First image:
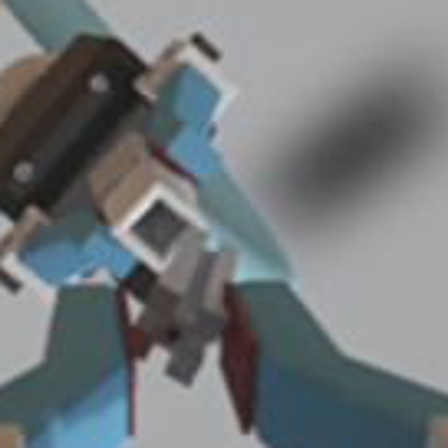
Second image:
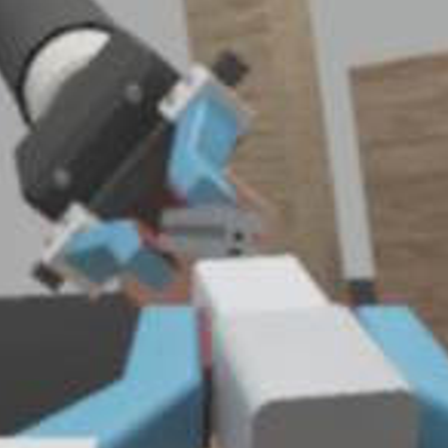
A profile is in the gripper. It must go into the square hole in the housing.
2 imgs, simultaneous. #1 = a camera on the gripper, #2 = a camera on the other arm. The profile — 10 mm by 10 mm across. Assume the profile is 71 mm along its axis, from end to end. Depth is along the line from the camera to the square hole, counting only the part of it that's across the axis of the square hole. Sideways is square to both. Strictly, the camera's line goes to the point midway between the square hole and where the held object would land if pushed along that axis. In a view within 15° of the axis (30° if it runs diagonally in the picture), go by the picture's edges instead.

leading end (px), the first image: (203, 258)
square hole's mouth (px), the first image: (159, 228)
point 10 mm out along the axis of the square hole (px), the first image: (166, 243)
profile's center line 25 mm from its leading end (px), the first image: (195, 278)
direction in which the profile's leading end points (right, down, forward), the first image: [0.19, -0.08, 0.98]
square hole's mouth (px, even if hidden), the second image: (244, 306)
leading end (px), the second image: (238, 236)
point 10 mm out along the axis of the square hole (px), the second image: (230, 281)
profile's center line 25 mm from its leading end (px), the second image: (212, 235)
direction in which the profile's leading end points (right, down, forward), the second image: [0.14, -0.02, -0.99]
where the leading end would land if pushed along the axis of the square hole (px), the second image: (278, 298)
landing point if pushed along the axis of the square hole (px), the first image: (179, 214)
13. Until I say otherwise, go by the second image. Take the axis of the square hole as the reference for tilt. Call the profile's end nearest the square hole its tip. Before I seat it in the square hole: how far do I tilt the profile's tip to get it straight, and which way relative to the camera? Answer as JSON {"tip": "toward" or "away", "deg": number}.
{"tip": "away", "deg": 17}
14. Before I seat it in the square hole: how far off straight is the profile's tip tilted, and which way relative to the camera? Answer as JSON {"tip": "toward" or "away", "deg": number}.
{"tip": "toward", "deg": 17}
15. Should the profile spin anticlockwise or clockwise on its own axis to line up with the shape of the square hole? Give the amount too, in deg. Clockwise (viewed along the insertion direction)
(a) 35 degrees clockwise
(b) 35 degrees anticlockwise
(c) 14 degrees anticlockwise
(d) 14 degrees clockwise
d
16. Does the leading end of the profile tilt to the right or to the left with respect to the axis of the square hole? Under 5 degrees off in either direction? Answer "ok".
right
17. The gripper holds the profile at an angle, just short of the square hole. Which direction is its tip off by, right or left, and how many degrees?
Right, 10 degrees
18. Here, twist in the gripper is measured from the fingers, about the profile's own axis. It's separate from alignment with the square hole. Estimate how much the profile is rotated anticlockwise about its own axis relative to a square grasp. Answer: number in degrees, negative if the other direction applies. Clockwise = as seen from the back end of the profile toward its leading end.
-29
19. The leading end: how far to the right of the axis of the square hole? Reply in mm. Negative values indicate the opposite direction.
5.2
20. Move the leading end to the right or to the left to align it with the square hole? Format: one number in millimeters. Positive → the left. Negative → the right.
5.2
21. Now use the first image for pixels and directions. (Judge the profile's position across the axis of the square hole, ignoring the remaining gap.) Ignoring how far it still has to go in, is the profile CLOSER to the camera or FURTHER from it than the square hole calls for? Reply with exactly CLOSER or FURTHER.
CLOSER
